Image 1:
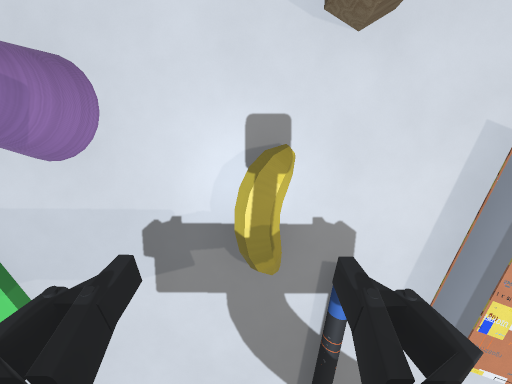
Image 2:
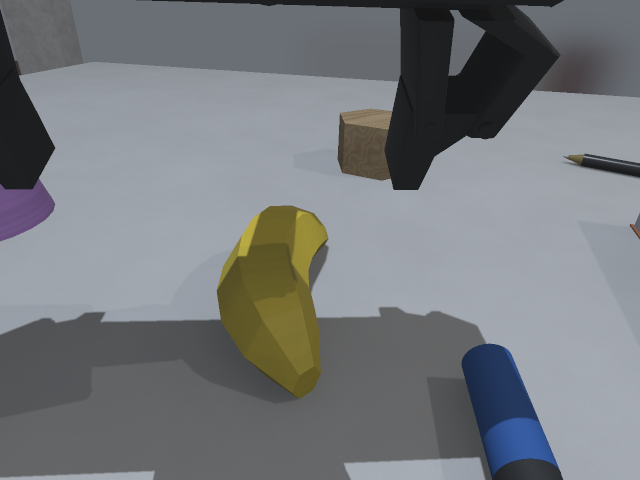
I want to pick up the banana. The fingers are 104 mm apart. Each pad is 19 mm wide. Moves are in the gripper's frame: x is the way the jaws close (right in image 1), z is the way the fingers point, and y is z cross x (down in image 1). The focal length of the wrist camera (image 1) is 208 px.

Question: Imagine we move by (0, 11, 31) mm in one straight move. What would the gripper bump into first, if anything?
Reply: Nothing

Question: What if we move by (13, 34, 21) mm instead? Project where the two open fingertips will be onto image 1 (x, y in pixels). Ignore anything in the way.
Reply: (185, 280) and (335, 281)

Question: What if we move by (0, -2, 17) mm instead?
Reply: (151, 243) and (326, 244)

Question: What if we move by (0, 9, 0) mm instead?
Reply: (142, 280) and (332, 281)

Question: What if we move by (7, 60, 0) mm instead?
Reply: (171, 334) and (328, 335)

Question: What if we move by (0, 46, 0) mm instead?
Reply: (156, 321) and (321, 322)

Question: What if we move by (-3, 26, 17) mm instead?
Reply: (156, 276) and (314, 277)

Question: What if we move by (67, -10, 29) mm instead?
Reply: (264, 221) and (429, 222)

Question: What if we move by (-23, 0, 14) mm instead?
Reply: (110, 249) and (287, 250)
